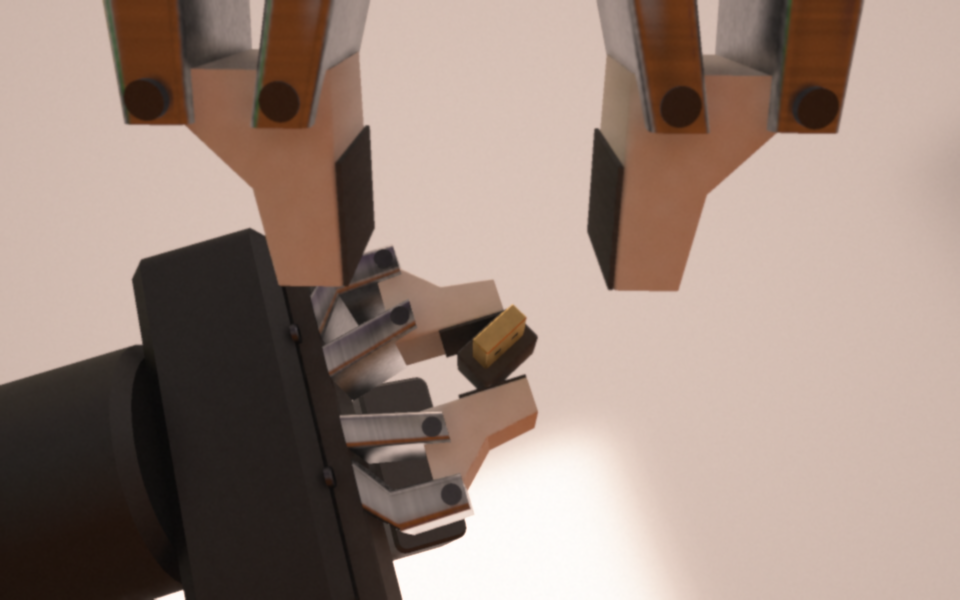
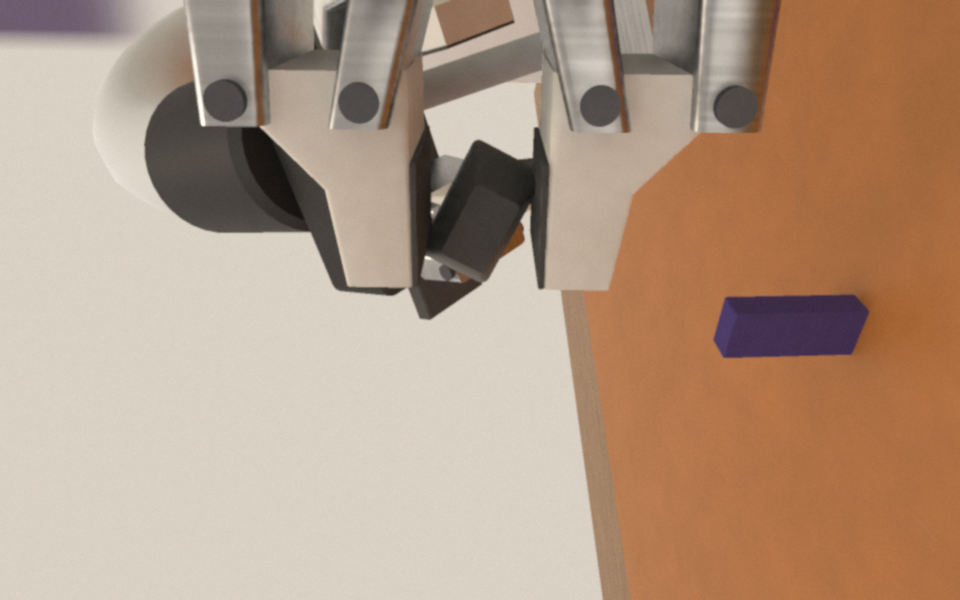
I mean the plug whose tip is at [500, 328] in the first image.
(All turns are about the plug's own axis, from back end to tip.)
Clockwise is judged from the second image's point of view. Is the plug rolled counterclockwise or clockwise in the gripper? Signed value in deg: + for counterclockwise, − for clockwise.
-27
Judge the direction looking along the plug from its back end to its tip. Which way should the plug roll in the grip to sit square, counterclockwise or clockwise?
counterclockwise
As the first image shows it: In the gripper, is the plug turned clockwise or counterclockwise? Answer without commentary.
counterclockwise
